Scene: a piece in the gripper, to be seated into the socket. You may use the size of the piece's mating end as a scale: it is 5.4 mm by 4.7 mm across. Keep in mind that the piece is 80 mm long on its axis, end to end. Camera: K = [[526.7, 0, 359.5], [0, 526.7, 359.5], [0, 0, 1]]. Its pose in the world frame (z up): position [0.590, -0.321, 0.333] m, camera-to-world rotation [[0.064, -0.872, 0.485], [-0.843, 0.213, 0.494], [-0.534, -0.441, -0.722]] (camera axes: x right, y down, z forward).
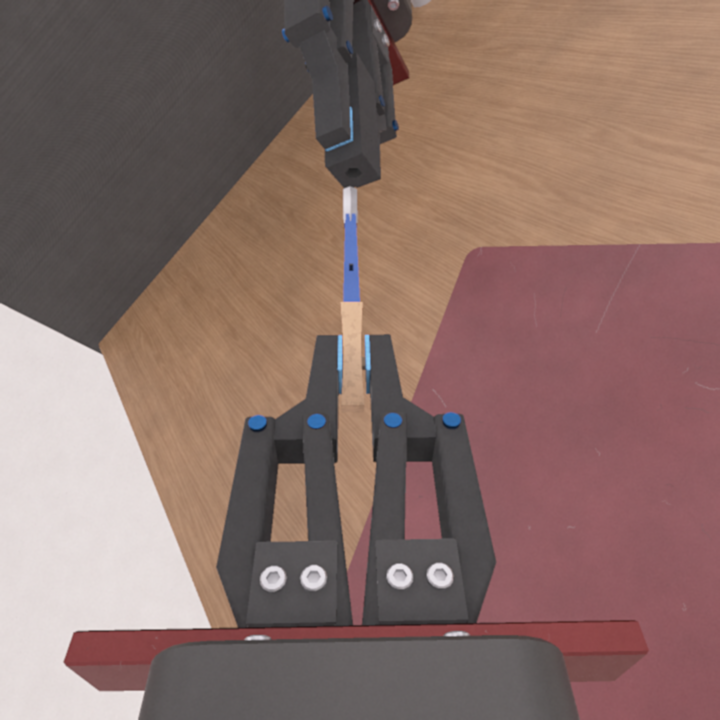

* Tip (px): [350, 191]
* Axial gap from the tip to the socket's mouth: 10.6 mm
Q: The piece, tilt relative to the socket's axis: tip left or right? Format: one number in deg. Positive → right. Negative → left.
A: 1
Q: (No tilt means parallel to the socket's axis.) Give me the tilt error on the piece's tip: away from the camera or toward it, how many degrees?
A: Away from the camera, 2°
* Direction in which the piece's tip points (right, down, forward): [-0.02, -0.93, 0.37]
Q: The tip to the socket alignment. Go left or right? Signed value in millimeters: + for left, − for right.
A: -1.4
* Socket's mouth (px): [353, 173]
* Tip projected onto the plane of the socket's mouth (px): [349, 166]
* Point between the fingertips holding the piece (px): [353, 347]
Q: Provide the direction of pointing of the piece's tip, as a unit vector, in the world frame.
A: [0.99, 0.00, 0.15]
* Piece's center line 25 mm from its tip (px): [350, 251]
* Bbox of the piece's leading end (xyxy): [343, 186, 356, 196]
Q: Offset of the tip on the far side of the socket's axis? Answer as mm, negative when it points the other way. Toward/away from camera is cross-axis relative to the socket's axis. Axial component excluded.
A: -3.5
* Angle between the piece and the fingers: 24 degrees
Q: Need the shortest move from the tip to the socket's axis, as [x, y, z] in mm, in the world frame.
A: [0.7, 0.6, -3.6]
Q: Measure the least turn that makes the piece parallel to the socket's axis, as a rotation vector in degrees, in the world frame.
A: [0, -2, 0]
